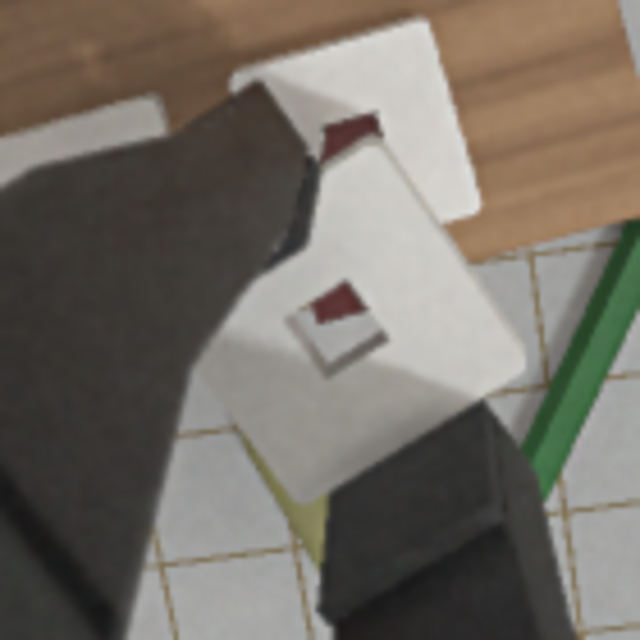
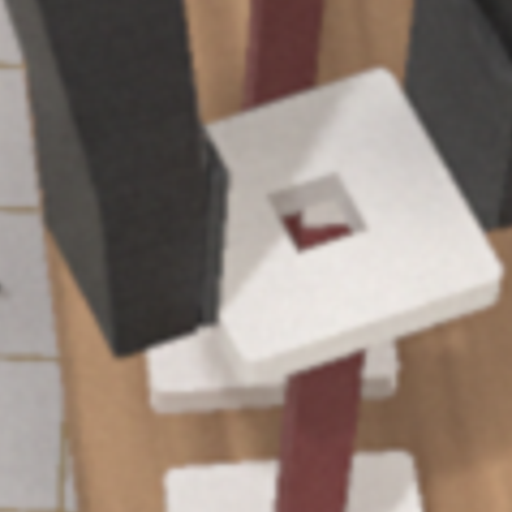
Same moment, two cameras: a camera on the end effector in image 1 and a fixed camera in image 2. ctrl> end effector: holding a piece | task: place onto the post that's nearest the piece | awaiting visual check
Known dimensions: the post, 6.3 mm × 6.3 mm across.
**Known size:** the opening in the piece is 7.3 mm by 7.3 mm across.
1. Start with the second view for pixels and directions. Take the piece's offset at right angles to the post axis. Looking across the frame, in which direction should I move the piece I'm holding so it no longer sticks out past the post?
To the right.

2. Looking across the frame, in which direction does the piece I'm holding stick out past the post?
To the left.

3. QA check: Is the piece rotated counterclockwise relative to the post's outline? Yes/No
Yes
